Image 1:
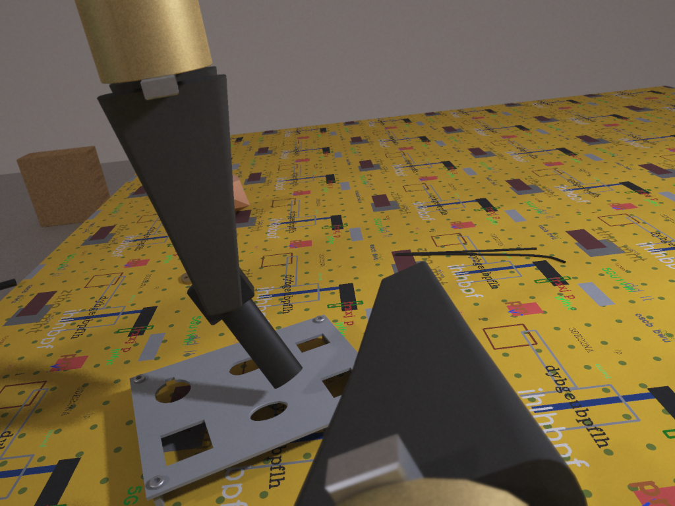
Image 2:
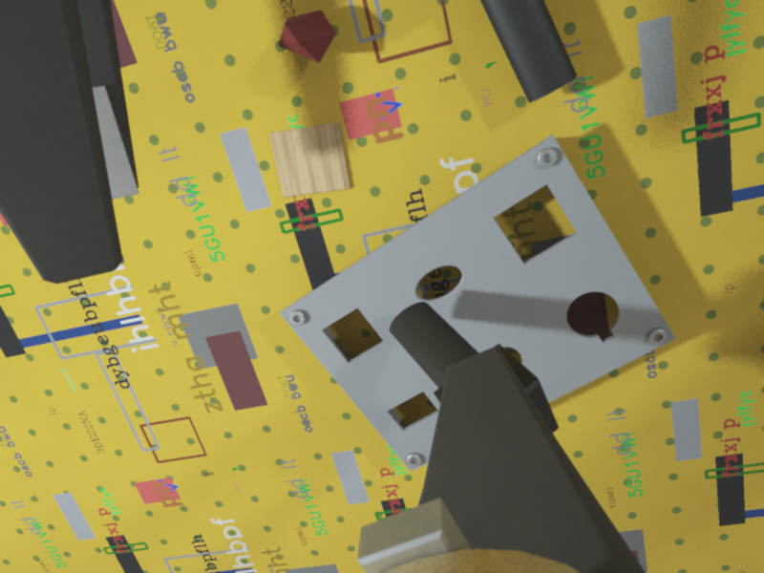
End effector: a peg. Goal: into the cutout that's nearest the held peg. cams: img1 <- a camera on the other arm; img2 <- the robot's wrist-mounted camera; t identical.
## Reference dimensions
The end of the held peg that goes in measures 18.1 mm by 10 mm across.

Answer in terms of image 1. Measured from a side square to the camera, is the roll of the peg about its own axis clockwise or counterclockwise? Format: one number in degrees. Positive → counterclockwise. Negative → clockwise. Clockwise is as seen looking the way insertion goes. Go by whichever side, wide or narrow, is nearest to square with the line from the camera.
-7.1
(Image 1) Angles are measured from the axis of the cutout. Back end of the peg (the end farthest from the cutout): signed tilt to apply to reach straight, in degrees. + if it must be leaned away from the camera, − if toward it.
-19.3°
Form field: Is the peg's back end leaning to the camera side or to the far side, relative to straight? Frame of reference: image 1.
The back end leans 19.3° to the far side.
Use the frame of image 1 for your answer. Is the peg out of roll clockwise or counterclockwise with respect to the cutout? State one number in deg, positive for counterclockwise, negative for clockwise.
-7.8
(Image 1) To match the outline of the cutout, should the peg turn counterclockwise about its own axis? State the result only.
Yes
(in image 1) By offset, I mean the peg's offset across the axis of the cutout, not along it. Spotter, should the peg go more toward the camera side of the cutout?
Yes
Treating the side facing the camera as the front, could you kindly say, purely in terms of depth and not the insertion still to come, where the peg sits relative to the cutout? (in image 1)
Behind it
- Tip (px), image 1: (288, 377)
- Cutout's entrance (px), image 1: (268, 410)
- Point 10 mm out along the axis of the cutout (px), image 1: (265, 395)
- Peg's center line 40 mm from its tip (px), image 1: (242, 317)
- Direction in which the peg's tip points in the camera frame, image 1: [0.56, 0.81, 0.16]
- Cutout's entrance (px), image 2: (439, 283)
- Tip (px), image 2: (409, 318)
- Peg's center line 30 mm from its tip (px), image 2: (450, 361)
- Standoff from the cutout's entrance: 15.3 mm
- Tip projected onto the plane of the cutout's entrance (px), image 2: (410, 301)
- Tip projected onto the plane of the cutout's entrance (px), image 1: (292, 400)
